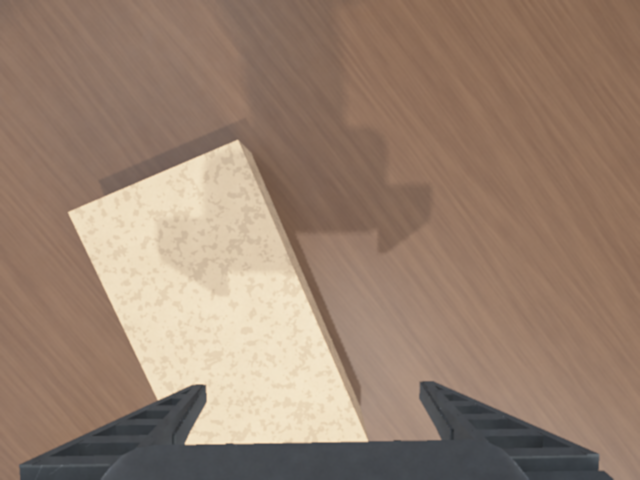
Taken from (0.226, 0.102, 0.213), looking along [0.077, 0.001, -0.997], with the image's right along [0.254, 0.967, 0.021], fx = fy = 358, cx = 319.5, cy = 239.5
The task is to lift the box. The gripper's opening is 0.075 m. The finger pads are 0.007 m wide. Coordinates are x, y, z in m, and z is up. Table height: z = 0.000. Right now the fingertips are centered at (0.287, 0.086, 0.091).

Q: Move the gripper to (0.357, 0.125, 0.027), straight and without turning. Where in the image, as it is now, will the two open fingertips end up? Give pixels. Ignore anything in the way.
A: (345, 437) and (482, 434)

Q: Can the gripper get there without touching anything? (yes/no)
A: no
